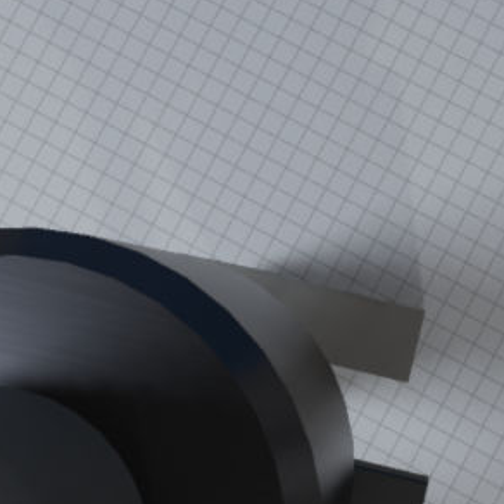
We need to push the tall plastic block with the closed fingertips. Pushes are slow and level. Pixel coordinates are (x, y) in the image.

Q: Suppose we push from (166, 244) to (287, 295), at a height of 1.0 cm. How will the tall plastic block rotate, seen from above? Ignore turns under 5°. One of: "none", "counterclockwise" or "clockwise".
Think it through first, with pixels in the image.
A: In the image, it goes mostly right.
The center of mass is at (315, 315). Projected to the push's height, it's at (328, 313).
The push's line passes through the center of mass.
Pushing right, through the center of mass, slides it with almost no turn.
Answer: none
